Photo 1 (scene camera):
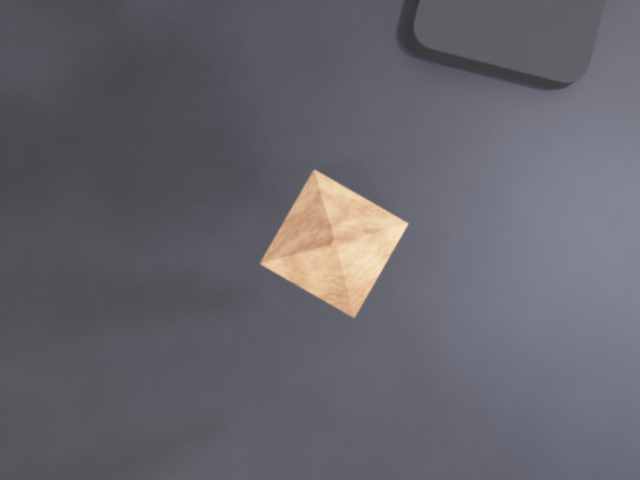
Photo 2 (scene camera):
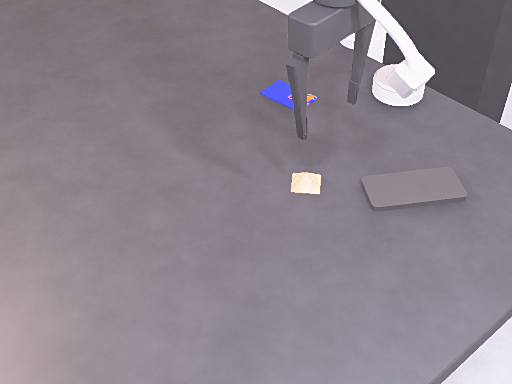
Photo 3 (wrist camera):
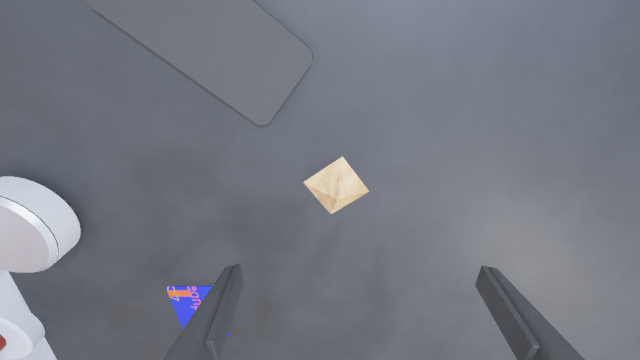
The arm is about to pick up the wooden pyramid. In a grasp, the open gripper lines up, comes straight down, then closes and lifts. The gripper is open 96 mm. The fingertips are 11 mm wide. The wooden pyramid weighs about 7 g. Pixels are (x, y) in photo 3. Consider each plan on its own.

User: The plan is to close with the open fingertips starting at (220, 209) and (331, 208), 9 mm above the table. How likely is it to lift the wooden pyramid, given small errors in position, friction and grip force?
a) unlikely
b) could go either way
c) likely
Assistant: a

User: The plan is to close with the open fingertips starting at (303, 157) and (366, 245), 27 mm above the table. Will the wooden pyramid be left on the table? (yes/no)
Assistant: yes

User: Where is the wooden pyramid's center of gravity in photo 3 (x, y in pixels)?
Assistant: (336, 189)
